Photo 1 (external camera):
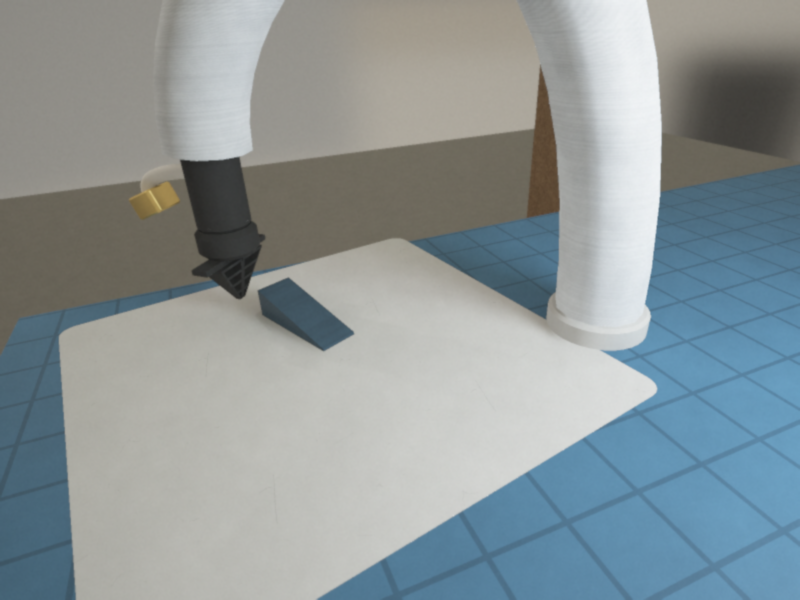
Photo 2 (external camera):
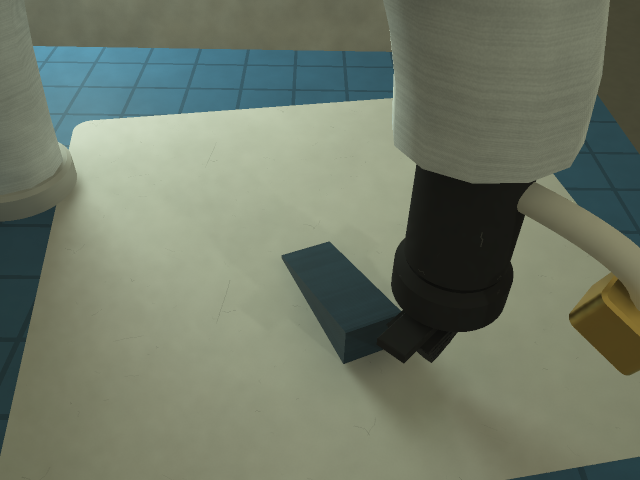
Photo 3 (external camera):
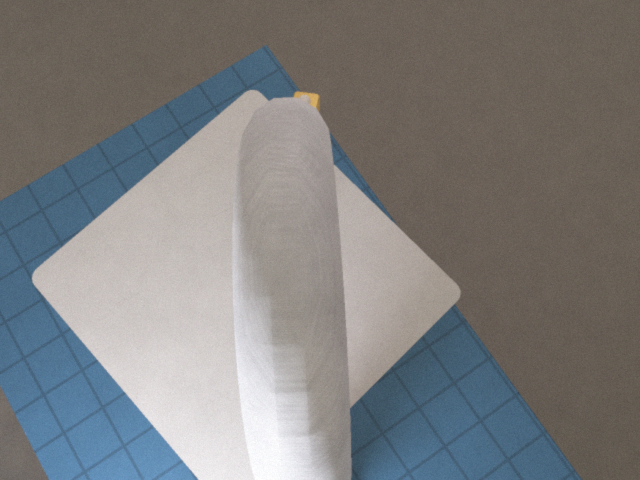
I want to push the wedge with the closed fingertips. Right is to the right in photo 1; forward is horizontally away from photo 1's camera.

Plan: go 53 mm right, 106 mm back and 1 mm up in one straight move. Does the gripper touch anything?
No.
